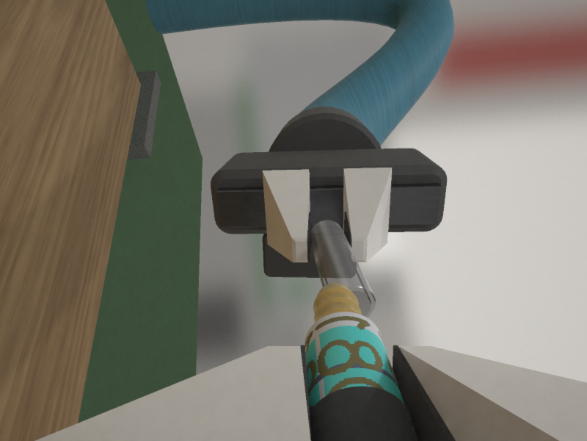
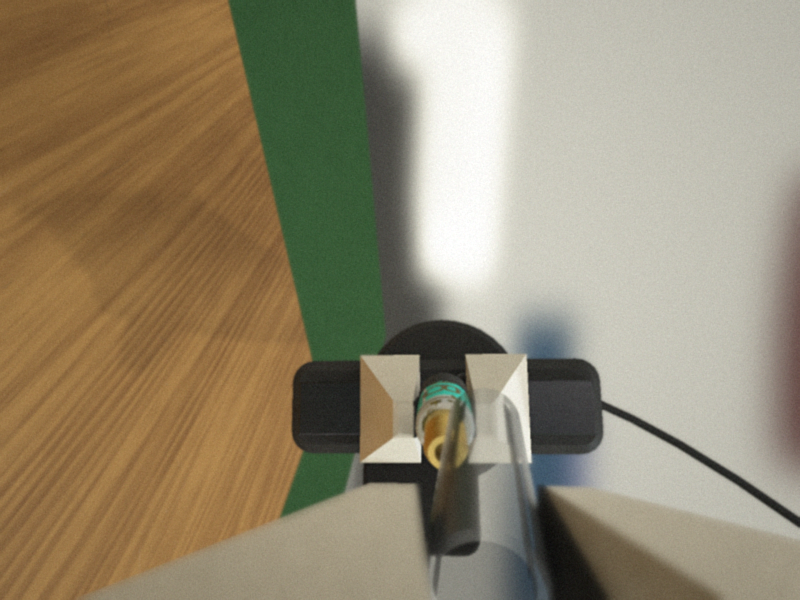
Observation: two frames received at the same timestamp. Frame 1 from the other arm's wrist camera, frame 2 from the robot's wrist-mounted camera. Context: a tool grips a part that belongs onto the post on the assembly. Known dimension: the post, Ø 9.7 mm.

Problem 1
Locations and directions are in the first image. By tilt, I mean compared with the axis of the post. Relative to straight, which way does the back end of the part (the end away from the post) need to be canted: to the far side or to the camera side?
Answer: Far side
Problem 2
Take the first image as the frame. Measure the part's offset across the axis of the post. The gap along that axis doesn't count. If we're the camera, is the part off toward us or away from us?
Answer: away from us
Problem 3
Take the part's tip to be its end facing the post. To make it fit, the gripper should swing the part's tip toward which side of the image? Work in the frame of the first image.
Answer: Left
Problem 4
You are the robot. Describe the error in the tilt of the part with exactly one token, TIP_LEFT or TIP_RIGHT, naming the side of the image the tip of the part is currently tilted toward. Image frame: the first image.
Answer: TIP_RIGHT
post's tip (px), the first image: (334, 297)
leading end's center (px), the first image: (352, 306)
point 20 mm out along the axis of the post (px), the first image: (326, 256)
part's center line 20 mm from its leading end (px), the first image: (337, 267)
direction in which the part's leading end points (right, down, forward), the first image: [0.09, 0.41, -0.91]
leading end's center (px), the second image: (483, 421)
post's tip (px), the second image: (445, 453)
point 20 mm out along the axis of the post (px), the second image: (447, 499)
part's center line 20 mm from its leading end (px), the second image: (484, 476)
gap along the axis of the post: 14 mm
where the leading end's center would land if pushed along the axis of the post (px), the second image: (477, 399)
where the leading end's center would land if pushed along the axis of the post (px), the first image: (361, 340)
